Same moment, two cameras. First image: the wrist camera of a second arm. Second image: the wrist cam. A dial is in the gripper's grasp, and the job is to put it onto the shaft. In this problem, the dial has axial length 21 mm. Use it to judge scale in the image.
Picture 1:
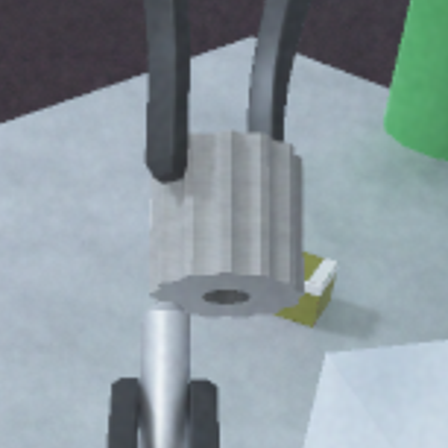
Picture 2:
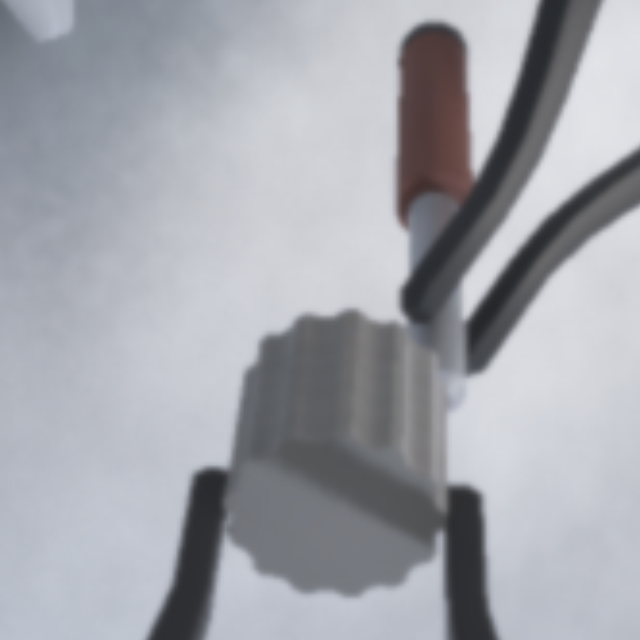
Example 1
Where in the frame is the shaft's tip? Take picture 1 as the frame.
[166, 305]
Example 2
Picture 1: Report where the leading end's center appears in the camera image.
[226, 297]
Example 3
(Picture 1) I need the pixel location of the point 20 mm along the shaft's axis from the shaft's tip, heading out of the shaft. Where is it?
[169, 169]
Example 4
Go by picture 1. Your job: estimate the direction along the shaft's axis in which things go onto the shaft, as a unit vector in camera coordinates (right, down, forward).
[-0.02, 0.99, -0.16]
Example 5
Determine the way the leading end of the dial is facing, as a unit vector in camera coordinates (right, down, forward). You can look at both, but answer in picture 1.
[-0.01, 0.99, -0.17]
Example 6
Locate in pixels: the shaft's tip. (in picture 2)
[436, 402]
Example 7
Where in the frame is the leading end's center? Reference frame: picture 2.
[344, 392]
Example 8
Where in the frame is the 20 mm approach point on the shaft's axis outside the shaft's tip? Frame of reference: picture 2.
[437, 519]
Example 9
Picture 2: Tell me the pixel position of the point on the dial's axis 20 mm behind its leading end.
[335, 515]
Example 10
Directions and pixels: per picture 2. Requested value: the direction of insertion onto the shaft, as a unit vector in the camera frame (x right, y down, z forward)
[0.04, -0.69, 0.72]
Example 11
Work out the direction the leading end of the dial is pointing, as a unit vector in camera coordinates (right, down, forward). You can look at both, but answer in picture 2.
[0.05, -0.70, 0.71]
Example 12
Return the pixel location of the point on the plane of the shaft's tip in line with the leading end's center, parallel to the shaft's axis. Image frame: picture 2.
[345, 374]
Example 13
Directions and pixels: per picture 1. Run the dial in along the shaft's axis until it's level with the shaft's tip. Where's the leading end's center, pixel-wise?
[226, 319]
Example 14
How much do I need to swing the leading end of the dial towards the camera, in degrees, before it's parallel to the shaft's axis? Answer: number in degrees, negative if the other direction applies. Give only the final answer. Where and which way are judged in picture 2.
-0.8
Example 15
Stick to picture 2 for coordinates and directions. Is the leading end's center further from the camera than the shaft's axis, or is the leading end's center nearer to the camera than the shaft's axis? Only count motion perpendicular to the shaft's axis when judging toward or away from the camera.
nearer
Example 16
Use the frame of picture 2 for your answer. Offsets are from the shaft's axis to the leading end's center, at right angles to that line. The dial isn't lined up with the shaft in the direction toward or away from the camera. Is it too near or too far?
Too near
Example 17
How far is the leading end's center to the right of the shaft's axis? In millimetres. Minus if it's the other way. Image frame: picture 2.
-10.5
